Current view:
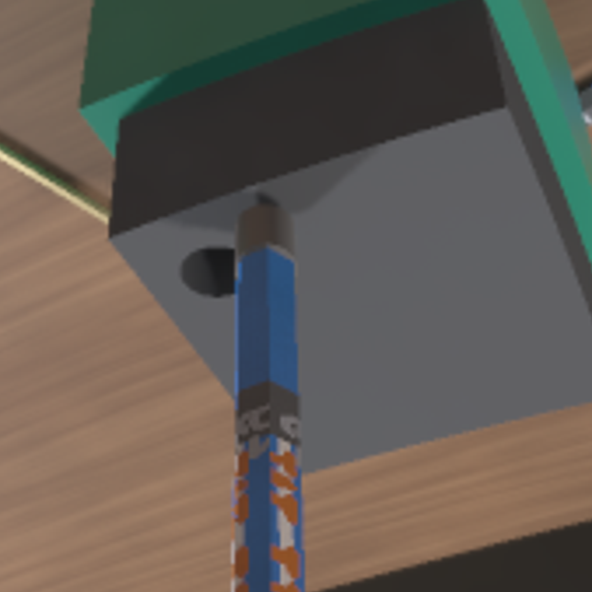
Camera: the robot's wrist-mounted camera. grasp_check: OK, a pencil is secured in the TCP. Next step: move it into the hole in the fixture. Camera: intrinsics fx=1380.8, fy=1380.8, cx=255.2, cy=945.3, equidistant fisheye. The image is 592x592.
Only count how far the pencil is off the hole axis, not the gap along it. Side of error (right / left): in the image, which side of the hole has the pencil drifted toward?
Right
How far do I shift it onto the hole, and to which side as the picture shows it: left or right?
7.7 mm to the left
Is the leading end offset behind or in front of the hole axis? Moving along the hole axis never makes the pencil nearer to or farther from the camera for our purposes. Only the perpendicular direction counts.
in front
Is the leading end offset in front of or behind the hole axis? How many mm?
13.4 mm in front
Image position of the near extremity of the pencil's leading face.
(265, 206)
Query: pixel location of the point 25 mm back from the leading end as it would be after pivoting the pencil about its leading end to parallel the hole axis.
(266, 336)
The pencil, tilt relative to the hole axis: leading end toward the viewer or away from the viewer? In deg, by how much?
10° away
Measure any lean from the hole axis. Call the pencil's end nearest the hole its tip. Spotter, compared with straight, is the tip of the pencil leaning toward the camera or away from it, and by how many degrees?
Away from the camera, 10°
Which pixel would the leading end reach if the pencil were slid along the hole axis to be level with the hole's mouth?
(264, 213)
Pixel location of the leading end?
(264, 225)
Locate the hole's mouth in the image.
(216, 272)
